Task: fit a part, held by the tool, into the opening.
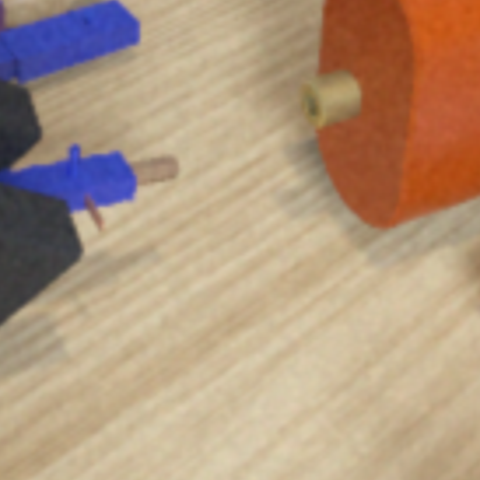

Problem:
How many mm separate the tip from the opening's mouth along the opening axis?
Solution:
21.7 mm
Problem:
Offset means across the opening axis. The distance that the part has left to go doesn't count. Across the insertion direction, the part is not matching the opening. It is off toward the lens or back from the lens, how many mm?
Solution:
Back from the lens, 3.1 mm.
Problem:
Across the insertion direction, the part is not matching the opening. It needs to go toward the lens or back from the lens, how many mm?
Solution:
Toward the lens, 3.1 mm.
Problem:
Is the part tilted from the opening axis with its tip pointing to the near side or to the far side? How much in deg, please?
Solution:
3° to the far side
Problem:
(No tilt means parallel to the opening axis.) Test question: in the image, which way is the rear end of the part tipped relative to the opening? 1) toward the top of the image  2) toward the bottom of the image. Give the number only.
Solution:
1
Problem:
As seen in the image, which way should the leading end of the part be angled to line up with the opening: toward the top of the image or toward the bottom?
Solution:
top
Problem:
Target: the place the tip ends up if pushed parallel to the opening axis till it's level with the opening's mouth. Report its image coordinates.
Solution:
(307, 126)
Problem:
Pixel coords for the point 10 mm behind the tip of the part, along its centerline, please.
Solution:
(109, 178)
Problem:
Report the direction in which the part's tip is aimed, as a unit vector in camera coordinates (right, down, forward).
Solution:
[0.90, -0.12, 0.42]
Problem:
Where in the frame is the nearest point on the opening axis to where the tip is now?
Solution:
(176, 144)
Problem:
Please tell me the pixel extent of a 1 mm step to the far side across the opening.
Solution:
3.0
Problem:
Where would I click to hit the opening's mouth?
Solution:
(310, 104)
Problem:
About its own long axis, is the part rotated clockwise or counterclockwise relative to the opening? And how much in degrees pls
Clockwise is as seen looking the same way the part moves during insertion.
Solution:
Hard to tell from this view: somewhere between 42° clockwise and 23° counterclockwise. I'd look again from closer, or from another side.
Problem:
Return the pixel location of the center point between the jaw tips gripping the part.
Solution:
(11, 206)
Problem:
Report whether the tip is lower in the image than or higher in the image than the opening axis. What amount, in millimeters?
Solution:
3.0 mm lower
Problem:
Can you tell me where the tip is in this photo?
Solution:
(175, 166)
